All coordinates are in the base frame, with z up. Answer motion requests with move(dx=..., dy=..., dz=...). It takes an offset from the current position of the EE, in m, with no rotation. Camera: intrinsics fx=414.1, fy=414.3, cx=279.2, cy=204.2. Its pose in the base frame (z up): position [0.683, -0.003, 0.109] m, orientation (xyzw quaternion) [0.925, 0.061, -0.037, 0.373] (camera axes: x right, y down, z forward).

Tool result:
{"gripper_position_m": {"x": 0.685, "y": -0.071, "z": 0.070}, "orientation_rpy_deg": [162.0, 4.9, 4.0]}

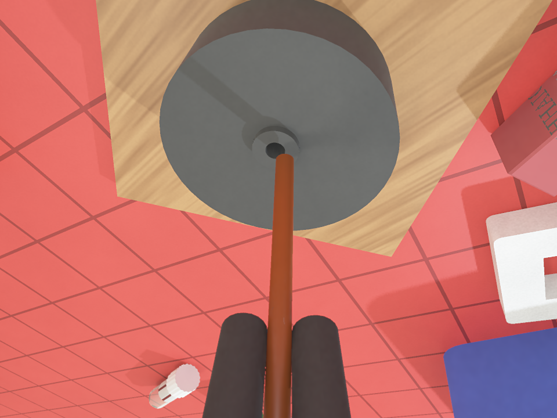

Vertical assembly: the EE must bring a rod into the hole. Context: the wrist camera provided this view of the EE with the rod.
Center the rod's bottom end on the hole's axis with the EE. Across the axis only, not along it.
move(dx=-0.003, dy=0.000, dz=0.000)

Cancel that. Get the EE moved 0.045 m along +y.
move(dx=0.000, dy=0.045, dz=0.000)
